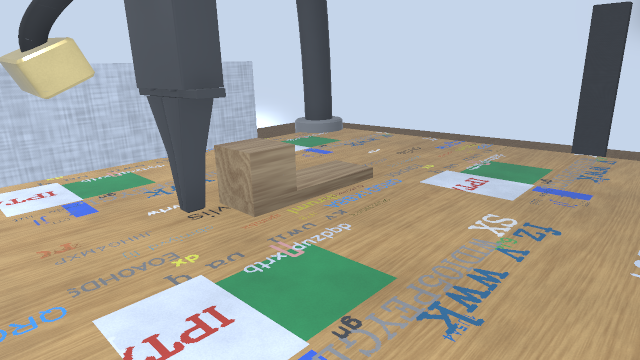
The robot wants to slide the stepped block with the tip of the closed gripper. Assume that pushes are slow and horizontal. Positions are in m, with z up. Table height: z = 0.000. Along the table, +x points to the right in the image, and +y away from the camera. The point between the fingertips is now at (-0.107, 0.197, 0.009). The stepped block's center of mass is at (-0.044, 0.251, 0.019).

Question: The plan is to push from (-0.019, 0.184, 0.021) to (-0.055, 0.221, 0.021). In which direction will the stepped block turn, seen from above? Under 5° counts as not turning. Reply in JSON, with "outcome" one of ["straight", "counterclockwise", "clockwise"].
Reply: {"outcome": "clockwise"}
